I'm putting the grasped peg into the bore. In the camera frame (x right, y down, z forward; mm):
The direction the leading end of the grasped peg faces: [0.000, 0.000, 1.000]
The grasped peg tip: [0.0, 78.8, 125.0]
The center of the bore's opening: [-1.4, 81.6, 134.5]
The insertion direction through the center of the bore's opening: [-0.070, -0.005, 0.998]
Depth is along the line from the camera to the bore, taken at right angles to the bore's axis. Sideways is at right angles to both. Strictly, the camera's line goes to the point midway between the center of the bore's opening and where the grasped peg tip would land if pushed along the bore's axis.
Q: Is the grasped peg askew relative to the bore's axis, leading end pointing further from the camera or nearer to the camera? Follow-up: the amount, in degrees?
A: Further, 1°

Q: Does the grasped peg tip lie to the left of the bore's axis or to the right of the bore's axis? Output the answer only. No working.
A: Right

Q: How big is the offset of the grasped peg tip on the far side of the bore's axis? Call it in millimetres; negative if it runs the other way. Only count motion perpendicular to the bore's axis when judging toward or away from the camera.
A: -2.8

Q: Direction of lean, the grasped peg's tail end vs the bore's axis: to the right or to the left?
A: Left
